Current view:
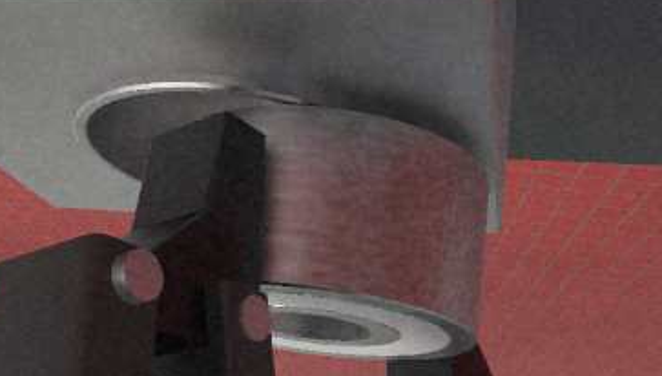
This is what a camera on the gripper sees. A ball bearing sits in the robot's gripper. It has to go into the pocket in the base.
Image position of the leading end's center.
(331, 175)
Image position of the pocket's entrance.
(245, 164)
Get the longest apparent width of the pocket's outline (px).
318
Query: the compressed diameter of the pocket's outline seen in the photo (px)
113
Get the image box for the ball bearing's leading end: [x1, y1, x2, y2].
[174, 105, 489, 226]
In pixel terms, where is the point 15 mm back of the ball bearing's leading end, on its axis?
(317, 280)
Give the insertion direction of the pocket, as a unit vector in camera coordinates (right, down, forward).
[0.12, -0.95, 0.29]
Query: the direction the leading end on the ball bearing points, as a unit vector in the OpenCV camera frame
[0.12, -0.95, 0.29]
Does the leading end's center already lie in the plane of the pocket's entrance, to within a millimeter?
Yes
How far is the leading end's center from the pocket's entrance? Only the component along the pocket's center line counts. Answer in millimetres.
0 mm
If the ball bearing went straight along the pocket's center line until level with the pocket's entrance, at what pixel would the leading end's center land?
(331, 172)
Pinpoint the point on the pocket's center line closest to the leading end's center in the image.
(244, 167)
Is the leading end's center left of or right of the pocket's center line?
Right
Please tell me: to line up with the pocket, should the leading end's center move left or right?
Left
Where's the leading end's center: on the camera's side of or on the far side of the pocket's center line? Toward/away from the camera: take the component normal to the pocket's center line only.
Camera's side
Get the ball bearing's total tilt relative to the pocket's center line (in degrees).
0
